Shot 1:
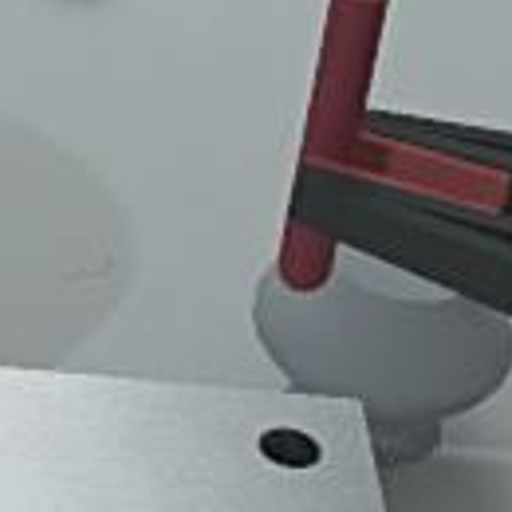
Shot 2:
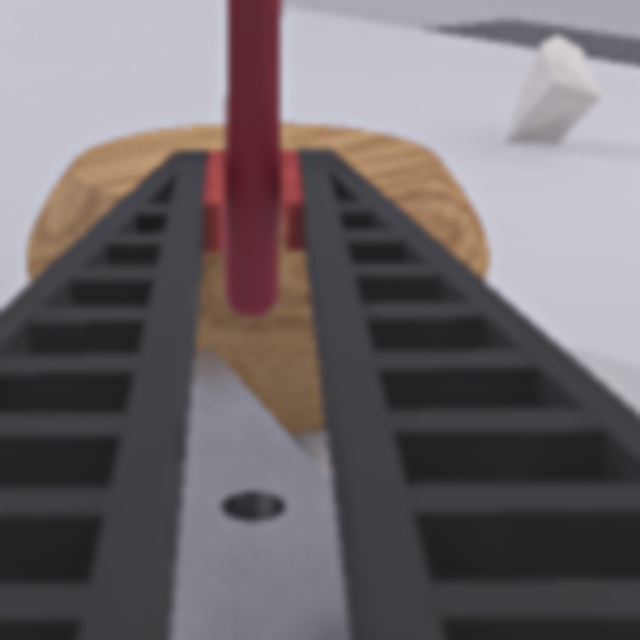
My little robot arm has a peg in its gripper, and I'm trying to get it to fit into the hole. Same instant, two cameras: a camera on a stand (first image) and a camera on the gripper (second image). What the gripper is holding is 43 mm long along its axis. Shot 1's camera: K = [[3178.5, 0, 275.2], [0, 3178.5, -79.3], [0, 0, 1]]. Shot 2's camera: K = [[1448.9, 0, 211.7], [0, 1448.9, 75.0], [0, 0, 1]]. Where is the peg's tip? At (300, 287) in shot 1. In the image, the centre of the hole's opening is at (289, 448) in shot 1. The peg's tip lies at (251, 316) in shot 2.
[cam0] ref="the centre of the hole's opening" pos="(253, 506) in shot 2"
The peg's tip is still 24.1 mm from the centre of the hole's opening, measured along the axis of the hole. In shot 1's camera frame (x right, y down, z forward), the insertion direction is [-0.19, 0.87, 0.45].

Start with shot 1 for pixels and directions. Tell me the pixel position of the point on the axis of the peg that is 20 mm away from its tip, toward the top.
(328, 151)
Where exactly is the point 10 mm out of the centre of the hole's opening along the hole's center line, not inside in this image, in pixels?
(304, 385)
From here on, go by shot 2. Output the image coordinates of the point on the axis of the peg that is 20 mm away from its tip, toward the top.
(252, 162)
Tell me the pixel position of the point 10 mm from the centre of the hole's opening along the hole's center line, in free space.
(252, 432)
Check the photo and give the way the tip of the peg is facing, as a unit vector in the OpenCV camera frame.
[0.00, 0.99, 0.15]
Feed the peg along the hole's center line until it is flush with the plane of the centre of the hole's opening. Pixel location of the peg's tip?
(253, 493)
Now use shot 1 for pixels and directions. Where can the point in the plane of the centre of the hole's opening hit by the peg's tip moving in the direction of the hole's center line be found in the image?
(264, 440)
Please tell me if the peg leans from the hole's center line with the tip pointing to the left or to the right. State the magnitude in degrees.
right, 1°
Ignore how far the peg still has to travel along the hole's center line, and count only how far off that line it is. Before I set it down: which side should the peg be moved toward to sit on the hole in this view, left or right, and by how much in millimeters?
Right, 3.4 millimeters
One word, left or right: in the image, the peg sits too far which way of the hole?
left
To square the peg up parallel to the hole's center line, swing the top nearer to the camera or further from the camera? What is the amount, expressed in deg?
nearer, 1°
